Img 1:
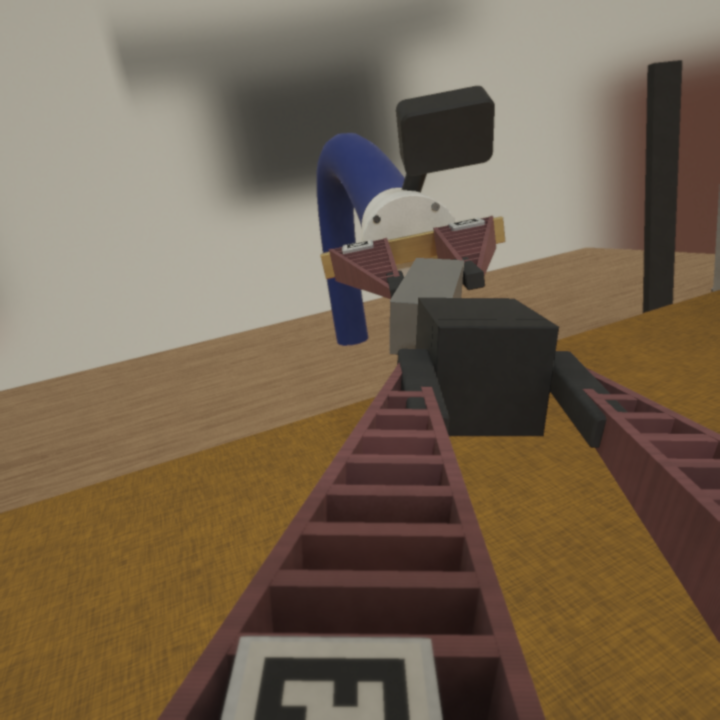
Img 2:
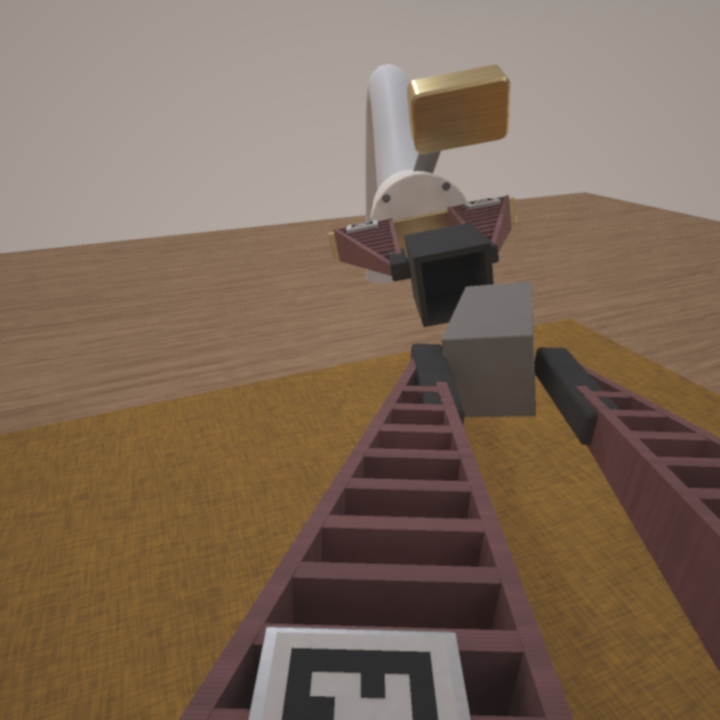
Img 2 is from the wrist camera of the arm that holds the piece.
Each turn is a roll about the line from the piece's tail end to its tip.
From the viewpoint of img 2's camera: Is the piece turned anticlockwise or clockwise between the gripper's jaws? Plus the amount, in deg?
11° anticlockwise
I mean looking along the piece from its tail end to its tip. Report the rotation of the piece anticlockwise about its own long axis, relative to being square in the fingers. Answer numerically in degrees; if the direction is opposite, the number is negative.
+11
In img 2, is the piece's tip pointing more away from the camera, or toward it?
away
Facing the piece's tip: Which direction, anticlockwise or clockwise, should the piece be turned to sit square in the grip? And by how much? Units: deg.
11° anticlockwise
